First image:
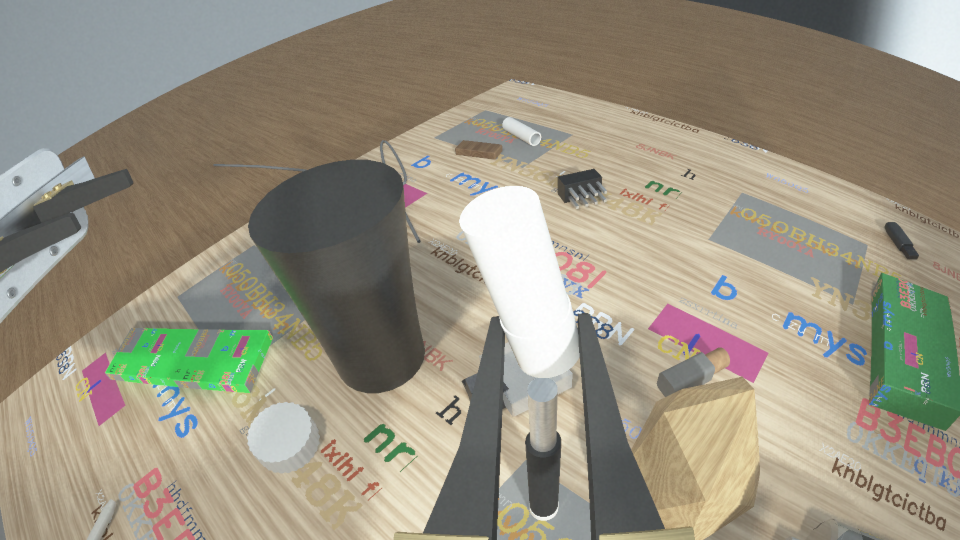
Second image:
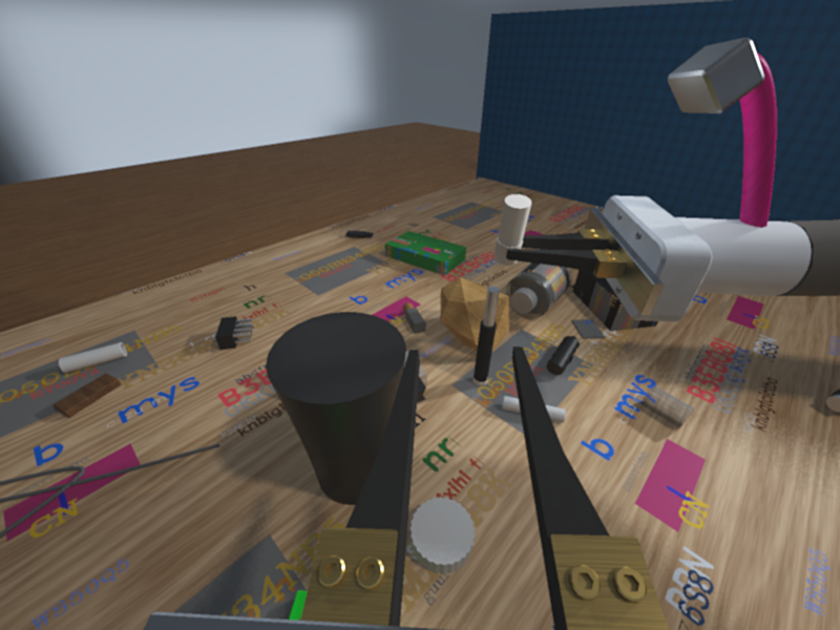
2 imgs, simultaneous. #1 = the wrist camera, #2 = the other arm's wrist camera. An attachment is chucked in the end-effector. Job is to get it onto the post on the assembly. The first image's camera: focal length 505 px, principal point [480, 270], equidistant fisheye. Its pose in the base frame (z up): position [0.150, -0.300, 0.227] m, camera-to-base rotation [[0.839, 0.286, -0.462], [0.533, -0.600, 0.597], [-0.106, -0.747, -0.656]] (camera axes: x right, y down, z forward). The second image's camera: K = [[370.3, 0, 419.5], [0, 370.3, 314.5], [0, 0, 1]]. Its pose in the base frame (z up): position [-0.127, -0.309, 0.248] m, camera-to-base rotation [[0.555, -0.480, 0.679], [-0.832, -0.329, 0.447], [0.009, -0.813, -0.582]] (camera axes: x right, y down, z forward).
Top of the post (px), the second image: [493, 289]
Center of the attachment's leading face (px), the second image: [505, 258]
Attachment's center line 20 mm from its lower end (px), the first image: [530, 298]
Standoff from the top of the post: 26 mm
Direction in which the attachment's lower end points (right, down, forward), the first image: [0.31, 0.72, 0.62]
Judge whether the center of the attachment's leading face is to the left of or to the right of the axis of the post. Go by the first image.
Right
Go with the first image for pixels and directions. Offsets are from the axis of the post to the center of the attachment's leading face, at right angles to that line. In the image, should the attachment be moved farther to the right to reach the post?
No
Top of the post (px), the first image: [542, 389]
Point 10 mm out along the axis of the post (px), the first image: [542, 369]
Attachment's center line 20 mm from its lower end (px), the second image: [510, 235]
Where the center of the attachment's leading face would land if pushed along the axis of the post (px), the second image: [501, 288]
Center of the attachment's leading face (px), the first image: [549, 351]
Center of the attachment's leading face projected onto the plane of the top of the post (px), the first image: [549, 405]
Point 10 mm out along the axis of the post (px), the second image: [495, 277]
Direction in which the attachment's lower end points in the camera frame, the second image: [0.00, 0.68, 0.74]
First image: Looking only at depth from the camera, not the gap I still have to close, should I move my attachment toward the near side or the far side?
Toward the far side.
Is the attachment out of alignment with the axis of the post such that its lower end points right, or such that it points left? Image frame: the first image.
Right
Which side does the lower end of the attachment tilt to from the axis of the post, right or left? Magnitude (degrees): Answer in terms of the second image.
2° left
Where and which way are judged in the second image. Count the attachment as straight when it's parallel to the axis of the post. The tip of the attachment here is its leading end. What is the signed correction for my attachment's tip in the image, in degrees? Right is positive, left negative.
2°
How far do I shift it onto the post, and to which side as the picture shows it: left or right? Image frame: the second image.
6 mm to the left
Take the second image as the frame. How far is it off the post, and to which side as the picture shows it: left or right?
6 mm to the right
